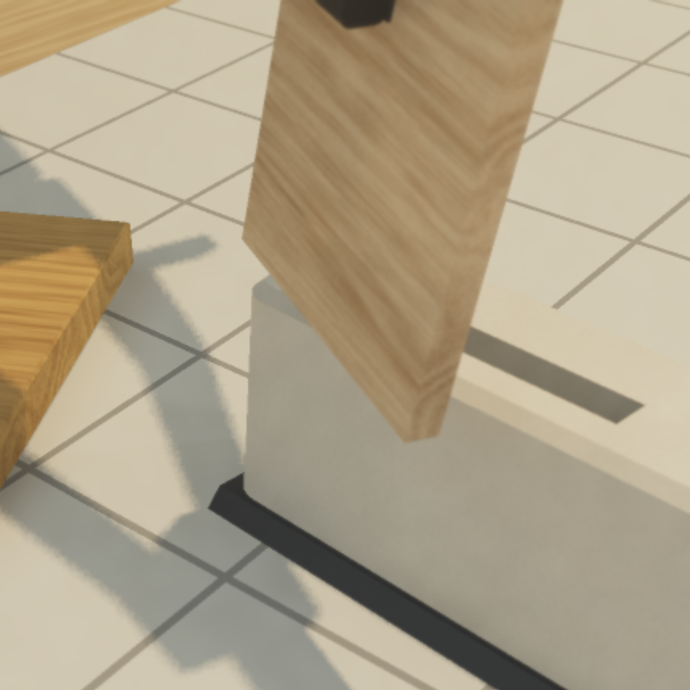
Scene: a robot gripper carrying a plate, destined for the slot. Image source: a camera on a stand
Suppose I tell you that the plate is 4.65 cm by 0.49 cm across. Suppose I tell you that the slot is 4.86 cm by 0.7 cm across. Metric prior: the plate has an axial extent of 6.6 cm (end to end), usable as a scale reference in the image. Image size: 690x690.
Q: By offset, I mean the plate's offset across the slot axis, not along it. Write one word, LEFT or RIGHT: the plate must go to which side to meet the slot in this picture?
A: RIGHT

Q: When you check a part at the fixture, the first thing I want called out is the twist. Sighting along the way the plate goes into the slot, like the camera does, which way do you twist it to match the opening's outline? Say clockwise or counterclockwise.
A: counterclockwise

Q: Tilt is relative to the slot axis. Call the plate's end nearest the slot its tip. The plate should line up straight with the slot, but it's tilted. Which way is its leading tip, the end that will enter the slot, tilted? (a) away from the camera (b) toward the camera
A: a

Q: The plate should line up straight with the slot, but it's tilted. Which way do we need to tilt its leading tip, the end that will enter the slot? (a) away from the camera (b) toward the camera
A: b

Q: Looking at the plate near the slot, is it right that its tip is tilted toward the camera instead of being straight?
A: No

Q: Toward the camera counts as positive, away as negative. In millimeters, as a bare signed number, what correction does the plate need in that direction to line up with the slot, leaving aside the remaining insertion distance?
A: -8.6

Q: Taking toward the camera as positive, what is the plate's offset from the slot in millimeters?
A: 8.6 mm

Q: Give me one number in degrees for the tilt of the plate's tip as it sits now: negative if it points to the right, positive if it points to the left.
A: +7°

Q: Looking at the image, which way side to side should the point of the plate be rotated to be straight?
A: Right
